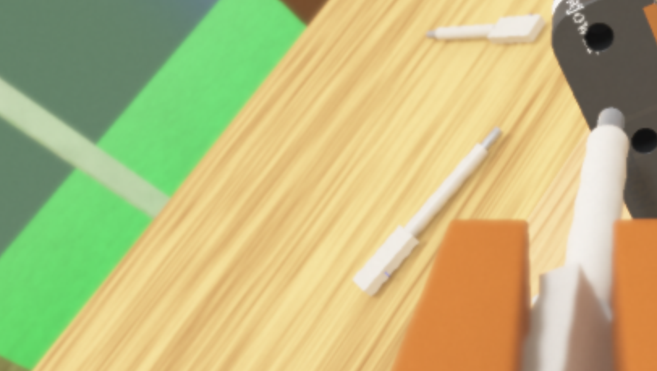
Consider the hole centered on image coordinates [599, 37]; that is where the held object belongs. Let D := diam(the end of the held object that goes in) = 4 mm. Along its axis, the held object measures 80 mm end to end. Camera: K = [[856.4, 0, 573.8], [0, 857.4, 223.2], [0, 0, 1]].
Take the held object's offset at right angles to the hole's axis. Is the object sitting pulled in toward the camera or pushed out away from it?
Pushed out away from the camera, 10.3 mm.
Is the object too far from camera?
Yes
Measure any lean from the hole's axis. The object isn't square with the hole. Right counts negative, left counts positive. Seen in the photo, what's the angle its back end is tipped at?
5°
